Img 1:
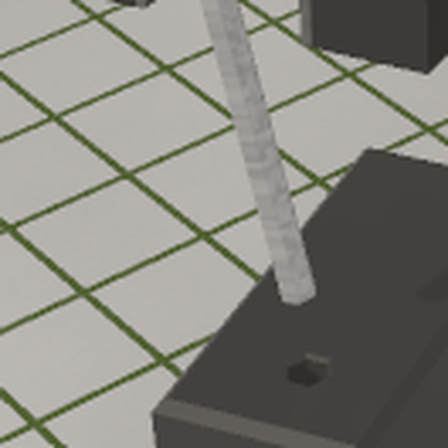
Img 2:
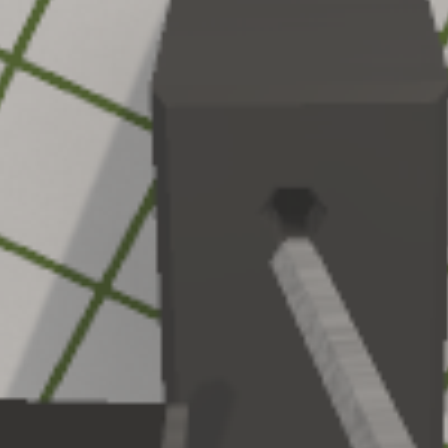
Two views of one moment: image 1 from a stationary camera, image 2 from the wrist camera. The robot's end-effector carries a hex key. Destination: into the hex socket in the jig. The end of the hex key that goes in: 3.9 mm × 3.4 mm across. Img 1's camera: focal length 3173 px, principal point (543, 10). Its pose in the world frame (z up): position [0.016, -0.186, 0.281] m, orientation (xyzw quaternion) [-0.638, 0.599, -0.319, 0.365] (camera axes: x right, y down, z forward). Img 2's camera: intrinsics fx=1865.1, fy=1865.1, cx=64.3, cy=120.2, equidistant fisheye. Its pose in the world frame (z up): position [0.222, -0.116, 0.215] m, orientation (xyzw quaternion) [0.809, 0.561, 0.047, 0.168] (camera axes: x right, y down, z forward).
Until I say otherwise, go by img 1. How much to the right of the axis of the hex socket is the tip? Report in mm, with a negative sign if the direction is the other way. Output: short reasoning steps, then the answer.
Tip at (299, 295), hex socket at (307, 369)
Gap along the axis ≈ 9.8 mm
Pushed straight in, it lands at (306, 370)
Its miss has a component of 1.6 px to the left
Scale that way ≈ 9.54 px/mm
Offset = 1.6 / 9.54 = 0.2 mm
Answer: -0.2
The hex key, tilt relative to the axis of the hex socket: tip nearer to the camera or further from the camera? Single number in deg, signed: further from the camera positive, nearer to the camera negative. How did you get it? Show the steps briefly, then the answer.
If it were straight, the hex key would be seen about 53° from end-on
It's seen about 61° from end-on
Its back end leans 61 - 53 = 8° further from the camera, so its tip points nearer to the camera
Answer: -8
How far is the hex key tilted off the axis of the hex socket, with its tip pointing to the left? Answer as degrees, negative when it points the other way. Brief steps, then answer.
Tip at (299, 295)
30 mm back along its center line: (230, 40)
If it were straight, that would be at (277, 52)
The difference has a component of 46.7 px to the left
At about 10.14 px/mm, that's 46.7 / 10.14 = 4.6 mm
Its back end leans asin(4.6 / 30) = 9° that way, so its tip points to the right
Answer: -9
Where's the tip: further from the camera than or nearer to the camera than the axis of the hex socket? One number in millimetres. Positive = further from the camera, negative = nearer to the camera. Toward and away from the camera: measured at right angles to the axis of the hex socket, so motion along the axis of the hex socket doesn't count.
-0.1
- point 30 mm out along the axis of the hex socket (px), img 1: (286, 133)
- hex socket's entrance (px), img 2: (293, 213)
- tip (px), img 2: (294, 259)
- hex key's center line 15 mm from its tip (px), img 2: (337, 348)
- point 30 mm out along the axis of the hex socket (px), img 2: (293, 379)
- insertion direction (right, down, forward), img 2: [0.11, -0.32, 0.94]
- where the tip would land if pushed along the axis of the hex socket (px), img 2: (294, 212)
